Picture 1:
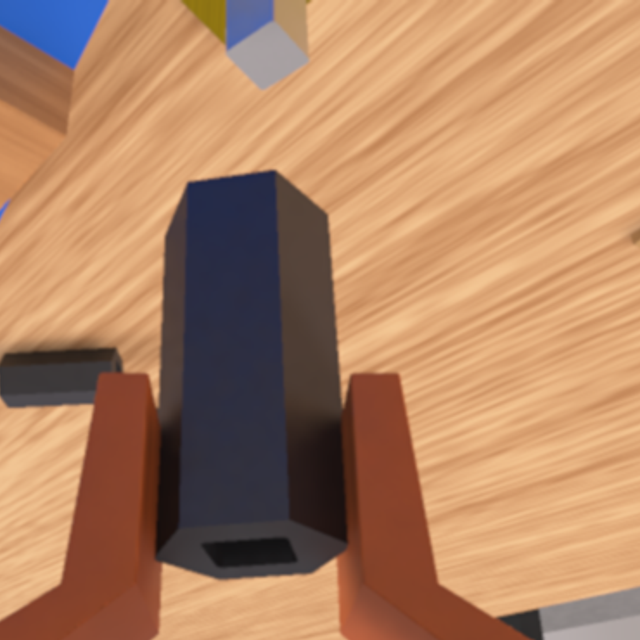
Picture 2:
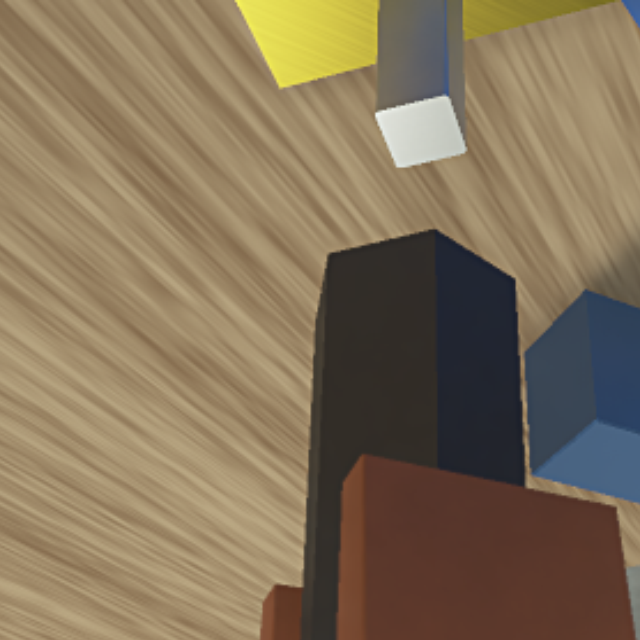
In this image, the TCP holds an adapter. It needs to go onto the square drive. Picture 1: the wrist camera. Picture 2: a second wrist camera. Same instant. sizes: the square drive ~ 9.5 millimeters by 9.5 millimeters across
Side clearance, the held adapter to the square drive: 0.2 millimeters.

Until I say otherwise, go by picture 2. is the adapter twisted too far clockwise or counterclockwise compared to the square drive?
clockwise
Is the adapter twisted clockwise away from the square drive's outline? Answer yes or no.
Yes
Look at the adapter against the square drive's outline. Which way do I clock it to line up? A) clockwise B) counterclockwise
B
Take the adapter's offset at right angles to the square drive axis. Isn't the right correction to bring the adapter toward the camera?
No
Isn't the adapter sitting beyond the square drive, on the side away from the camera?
No
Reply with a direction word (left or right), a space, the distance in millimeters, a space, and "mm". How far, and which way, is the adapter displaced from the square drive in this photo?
left 1.0 mm
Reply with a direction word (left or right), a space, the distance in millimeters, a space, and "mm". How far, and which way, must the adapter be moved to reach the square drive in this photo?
right 1.0 mm
